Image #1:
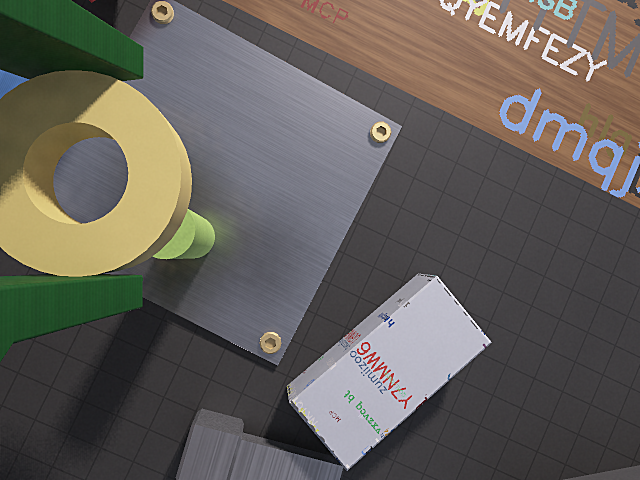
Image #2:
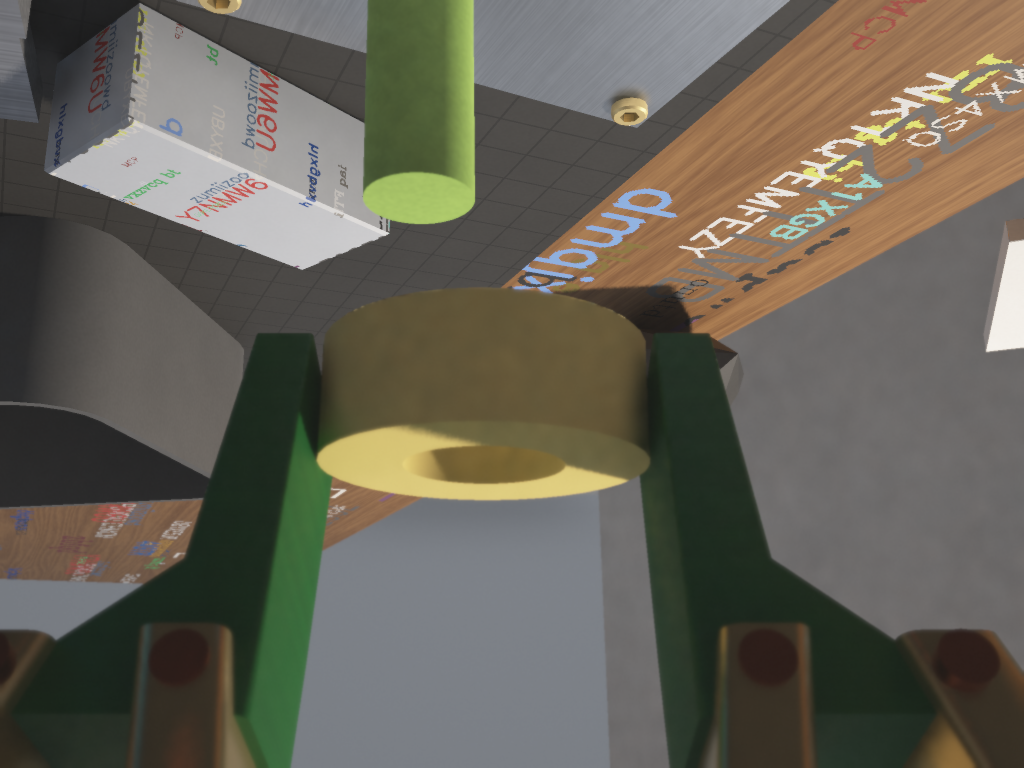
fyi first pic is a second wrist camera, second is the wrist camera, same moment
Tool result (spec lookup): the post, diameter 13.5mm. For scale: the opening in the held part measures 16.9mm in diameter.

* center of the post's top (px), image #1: [165, 229]
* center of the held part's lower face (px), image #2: [485, 348]
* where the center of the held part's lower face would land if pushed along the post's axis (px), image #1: [128, 194]
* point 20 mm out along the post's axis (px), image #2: [417, 356]
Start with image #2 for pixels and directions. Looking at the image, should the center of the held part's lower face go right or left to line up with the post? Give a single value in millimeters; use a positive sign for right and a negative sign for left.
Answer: -7.5
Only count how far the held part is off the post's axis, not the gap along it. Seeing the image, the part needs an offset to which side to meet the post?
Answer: The left
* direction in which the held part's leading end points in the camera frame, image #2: [0.00, -0.95, 0.31]
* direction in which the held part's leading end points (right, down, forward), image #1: [-0.09, 0.01, 1.00]
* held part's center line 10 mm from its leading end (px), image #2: [484, 438]
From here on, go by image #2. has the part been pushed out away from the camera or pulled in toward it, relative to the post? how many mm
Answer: pulled in toward the camera, 8.7 mm
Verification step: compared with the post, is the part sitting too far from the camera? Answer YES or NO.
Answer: NO
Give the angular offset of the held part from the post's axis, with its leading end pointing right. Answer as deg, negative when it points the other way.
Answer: 1
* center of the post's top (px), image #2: [419, 199]
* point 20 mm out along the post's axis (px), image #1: [146, 224]
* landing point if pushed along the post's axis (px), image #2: [483, 165]
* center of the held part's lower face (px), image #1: [99, 182]
